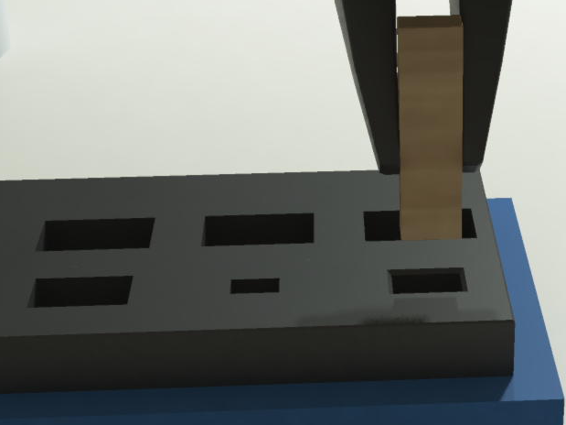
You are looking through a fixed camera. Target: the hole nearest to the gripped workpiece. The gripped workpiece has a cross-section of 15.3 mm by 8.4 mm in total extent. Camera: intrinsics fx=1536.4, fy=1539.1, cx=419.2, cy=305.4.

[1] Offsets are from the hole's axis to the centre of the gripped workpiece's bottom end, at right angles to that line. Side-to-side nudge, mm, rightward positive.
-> -1 mm
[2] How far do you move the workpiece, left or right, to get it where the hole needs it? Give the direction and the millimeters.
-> 1 mm left
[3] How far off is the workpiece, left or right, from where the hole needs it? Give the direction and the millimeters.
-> 1 mm right
